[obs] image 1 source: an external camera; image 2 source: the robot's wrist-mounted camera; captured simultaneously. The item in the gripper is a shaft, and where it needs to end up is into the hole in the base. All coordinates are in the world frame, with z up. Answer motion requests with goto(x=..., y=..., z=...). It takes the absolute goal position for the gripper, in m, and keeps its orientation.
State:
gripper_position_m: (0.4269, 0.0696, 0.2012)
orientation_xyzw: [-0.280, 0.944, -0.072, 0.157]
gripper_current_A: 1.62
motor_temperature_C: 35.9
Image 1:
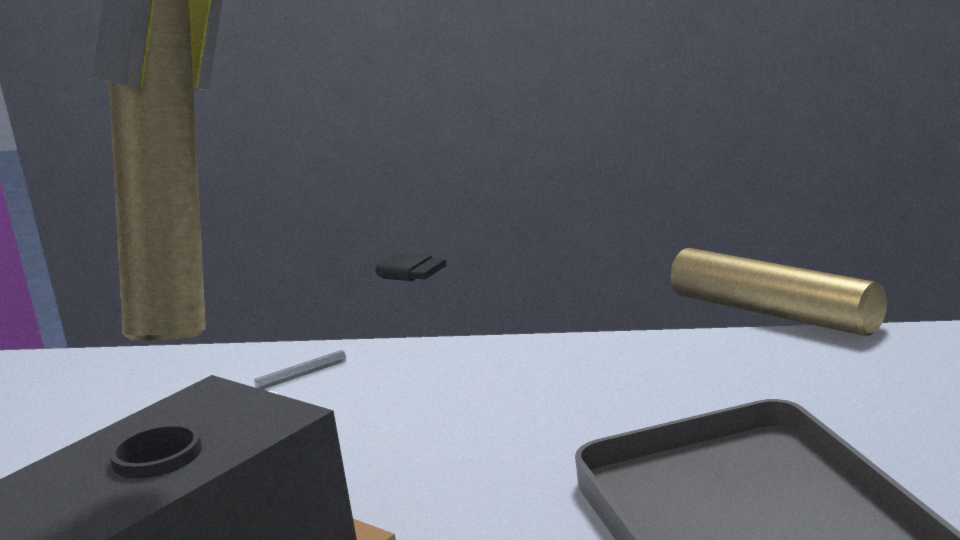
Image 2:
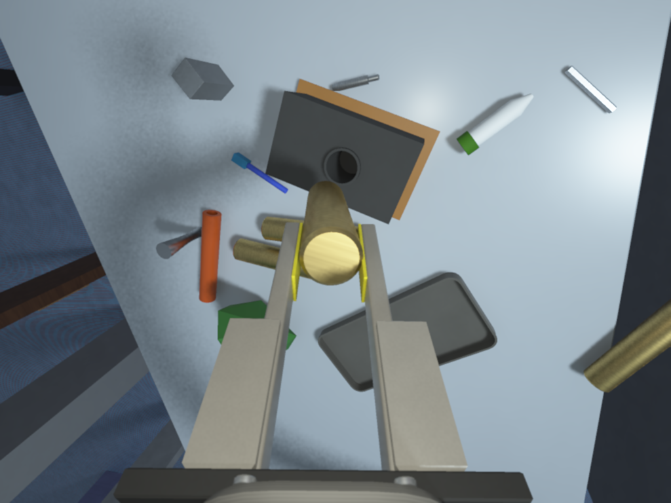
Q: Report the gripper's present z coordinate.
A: 0.2012
